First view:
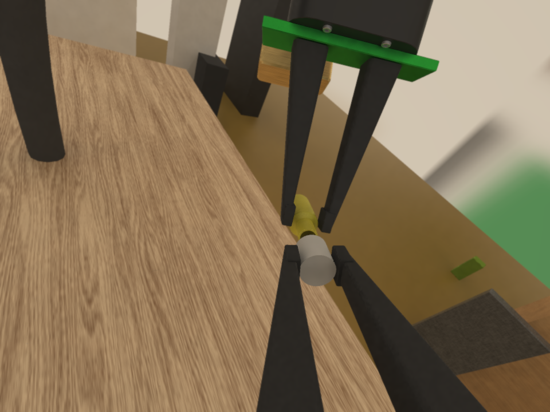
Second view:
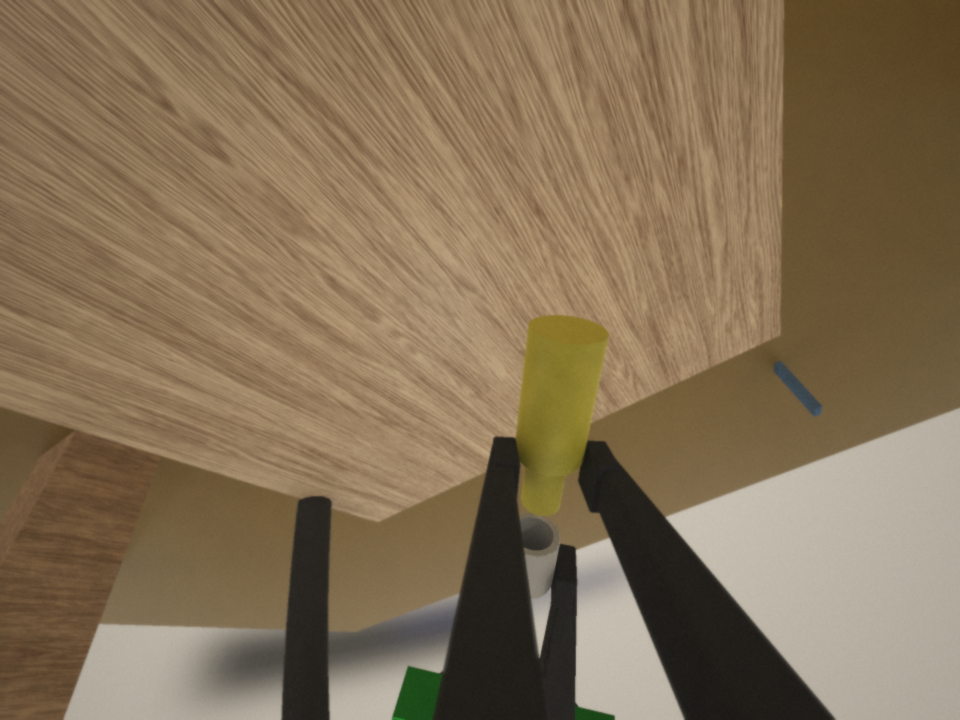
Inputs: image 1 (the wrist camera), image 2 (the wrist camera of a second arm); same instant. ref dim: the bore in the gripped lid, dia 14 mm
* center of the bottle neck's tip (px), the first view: [308, 237]
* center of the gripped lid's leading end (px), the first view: [310, 248]
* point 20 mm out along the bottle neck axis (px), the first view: [313, 254]
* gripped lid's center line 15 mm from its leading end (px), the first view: [315, 263]
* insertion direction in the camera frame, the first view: [-0.02, -0.35, 0.94]
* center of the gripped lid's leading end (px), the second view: [533, 533]
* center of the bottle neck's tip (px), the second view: [540, 501]
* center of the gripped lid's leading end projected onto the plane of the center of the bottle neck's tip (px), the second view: [538, 502]
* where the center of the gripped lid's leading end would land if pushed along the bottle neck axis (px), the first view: [307, 237]
